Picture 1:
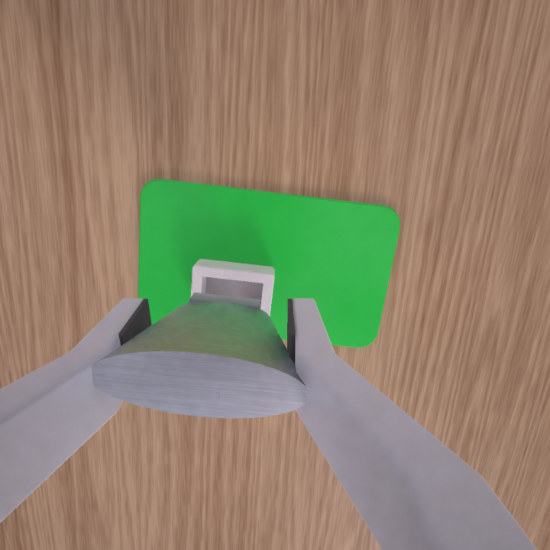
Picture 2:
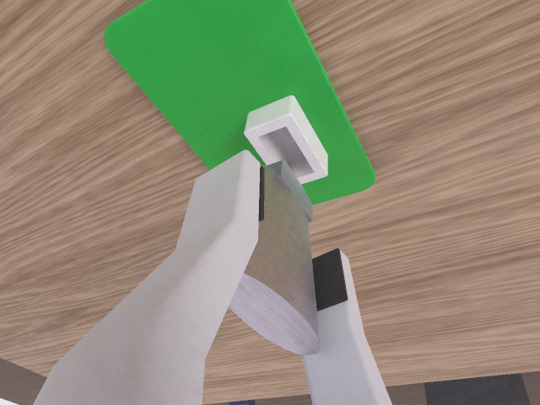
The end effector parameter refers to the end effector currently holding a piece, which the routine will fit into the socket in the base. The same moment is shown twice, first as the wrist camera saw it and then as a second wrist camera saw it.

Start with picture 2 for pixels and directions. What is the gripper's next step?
It's lined up and straight, so push it straight in.
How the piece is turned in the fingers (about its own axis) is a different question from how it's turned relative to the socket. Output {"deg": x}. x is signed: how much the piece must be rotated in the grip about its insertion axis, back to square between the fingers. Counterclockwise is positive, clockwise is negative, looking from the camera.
{"deg": 7}
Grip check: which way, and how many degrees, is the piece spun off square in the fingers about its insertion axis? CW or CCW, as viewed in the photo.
CW 7°
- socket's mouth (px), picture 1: [231, 293]
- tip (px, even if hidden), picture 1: [228, 303]
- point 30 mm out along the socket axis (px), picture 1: [220, 326]
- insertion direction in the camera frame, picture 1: [0.00, -0.27, 0.96]
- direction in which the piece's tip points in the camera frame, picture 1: [0.00, -0.27, 0.96]
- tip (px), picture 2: [285, 175]
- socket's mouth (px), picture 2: [287, 155]
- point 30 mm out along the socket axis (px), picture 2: [280, 221]
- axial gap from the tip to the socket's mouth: 10.1 mm
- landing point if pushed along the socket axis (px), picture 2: [287, 155]
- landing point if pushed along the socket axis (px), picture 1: [231, 294]
